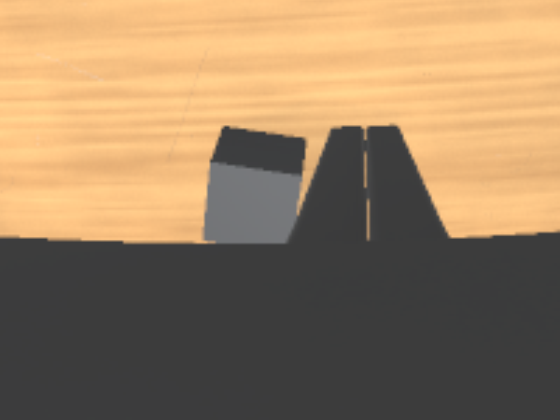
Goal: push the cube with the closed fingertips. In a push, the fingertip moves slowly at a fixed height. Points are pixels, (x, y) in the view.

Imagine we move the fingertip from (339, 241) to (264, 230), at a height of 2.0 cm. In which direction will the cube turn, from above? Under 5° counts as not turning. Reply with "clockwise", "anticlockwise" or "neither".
clockwise
